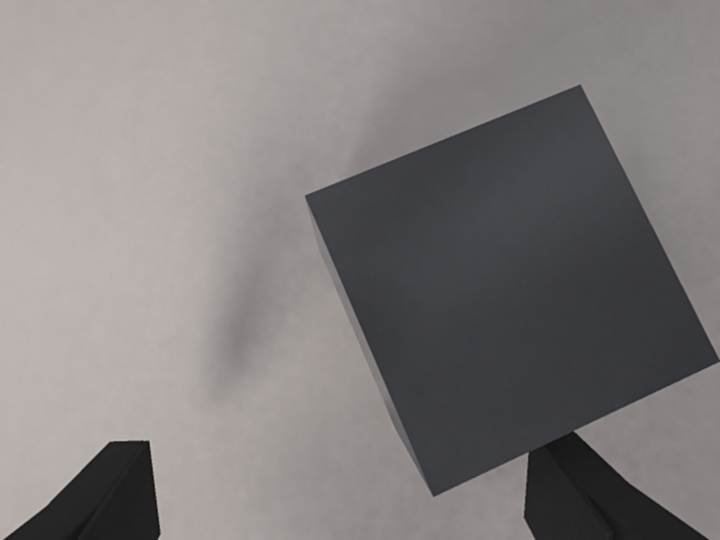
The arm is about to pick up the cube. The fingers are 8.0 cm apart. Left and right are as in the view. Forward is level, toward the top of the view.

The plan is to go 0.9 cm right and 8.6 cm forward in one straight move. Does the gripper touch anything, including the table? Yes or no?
Yes
